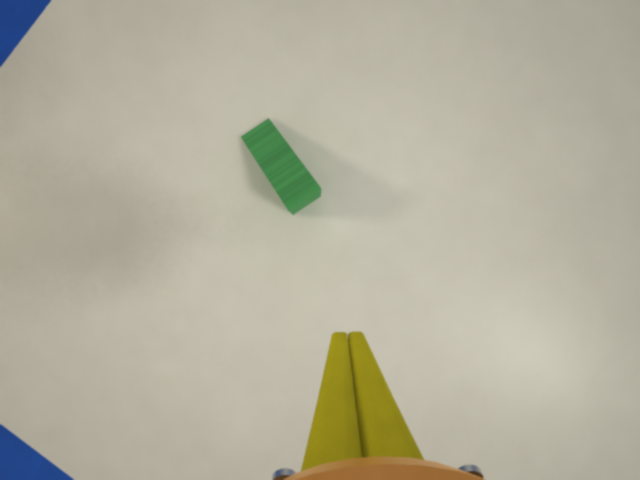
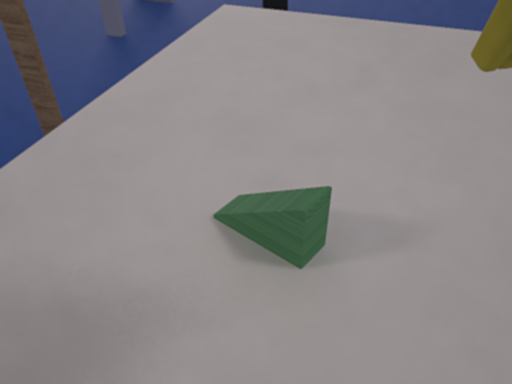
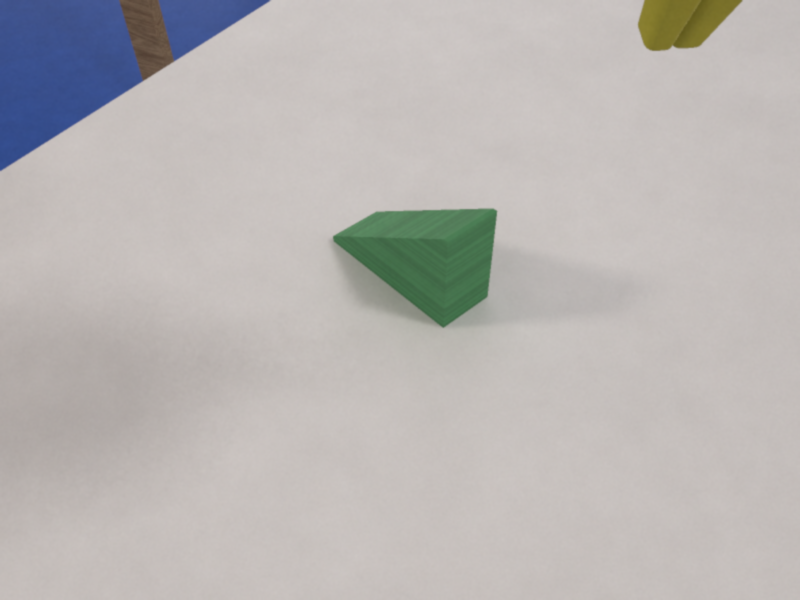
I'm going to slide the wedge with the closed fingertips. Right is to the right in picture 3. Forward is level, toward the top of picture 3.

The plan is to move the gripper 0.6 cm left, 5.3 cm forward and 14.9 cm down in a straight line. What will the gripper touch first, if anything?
The table
